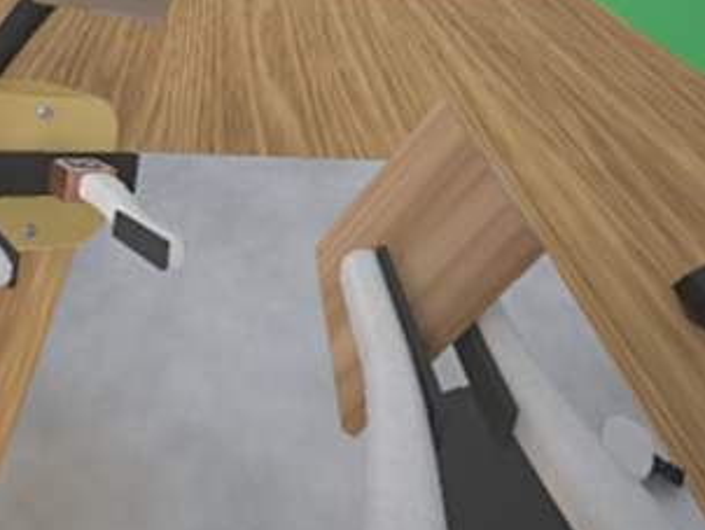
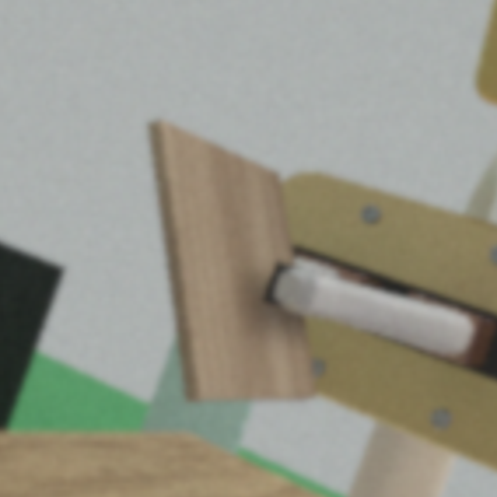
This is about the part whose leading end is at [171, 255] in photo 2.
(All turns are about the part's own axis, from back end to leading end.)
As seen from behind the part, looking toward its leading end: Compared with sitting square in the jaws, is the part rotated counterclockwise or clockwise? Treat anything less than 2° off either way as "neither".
clockwise

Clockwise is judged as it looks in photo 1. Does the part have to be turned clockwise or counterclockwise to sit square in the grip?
counterclockwise

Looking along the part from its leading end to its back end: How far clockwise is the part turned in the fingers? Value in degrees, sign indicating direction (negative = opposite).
-31.5
